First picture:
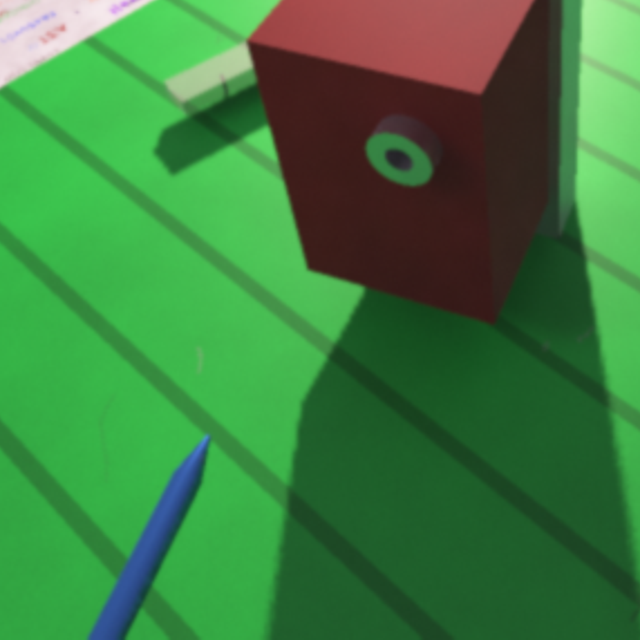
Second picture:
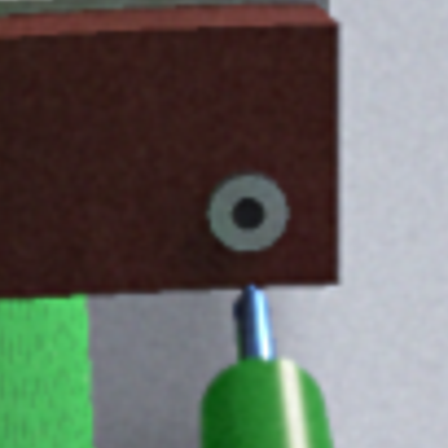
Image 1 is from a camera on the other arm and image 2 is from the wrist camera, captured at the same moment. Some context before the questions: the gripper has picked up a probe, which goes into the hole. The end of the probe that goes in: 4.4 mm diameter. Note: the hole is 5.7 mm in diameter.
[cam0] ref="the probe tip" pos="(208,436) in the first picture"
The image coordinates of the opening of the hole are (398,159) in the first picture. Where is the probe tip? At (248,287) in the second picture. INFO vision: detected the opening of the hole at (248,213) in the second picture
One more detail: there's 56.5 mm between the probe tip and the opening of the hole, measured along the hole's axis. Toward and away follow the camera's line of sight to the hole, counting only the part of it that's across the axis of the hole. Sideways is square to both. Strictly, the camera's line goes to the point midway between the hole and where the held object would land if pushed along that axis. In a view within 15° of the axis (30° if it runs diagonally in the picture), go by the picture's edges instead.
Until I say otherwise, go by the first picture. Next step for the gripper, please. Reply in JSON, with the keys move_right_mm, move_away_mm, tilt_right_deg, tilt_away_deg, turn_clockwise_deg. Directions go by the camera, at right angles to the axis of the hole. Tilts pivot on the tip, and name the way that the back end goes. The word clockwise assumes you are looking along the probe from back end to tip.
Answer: {"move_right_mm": 2.9, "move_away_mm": -5.9, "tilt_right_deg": -5, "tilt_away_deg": 1, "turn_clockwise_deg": 0}
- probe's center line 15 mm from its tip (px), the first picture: (157,537)
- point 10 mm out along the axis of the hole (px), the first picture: (374,199)
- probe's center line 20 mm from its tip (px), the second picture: (256,354)
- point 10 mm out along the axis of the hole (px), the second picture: (253,229)
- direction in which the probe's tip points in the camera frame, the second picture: [-0.04, -0.53, 0.85]
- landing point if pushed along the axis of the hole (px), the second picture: (223,184)
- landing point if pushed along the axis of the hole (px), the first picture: (375,168)
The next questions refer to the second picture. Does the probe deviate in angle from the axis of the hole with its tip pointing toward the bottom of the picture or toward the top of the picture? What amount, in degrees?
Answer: 5.0° up
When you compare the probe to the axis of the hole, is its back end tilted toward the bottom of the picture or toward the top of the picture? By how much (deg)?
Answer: 5.0° down
